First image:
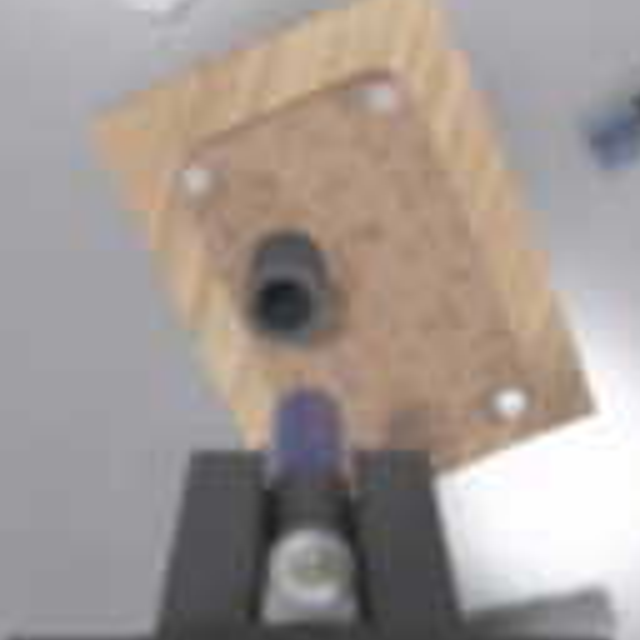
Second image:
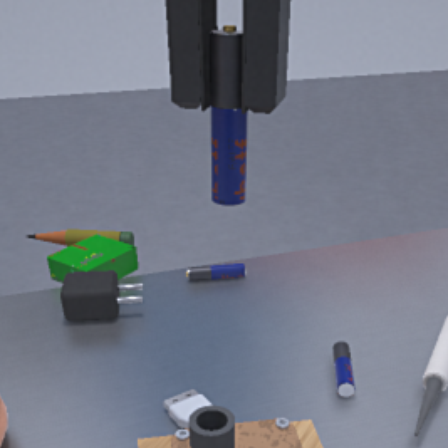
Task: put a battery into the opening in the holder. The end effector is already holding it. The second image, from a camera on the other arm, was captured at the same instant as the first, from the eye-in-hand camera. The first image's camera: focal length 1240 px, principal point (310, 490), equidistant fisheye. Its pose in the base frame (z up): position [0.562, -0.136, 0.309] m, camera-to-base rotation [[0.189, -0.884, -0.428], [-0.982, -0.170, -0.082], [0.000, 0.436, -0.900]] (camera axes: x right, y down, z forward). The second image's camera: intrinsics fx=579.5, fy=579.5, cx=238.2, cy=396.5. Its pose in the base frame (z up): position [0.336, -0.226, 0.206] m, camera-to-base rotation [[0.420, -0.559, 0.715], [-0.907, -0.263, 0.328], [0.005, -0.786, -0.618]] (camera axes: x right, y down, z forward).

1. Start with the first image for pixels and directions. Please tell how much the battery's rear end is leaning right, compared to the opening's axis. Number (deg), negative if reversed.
0.7

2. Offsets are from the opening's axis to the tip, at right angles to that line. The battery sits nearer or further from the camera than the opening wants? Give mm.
Nearer, 8.7 mm.

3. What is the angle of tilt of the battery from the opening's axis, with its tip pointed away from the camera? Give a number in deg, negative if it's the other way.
0.1
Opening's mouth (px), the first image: (284, 305)
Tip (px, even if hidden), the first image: (307, 419)
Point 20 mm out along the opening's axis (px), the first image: (282, 336)
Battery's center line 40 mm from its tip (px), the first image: (310, 552)
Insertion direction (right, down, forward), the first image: [0.00, -0.44, 0.90]
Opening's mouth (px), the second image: (211, 420)
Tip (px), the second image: (228, 200)
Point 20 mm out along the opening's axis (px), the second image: (210, 378)
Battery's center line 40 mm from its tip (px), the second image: (229, 49)
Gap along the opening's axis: 82.3 mm
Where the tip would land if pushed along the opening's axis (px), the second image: (229, 408)
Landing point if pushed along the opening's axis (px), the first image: (308, 266)

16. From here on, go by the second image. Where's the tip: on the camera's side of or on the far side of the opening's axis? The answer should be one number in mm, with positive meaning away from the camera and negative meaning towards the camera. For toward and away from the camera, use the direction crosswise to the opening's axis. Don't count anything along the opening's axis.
6.8

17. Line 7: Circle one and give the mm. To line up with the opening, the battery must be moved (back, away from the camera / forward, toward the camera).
Forward, toward the camera, 6.8 mm
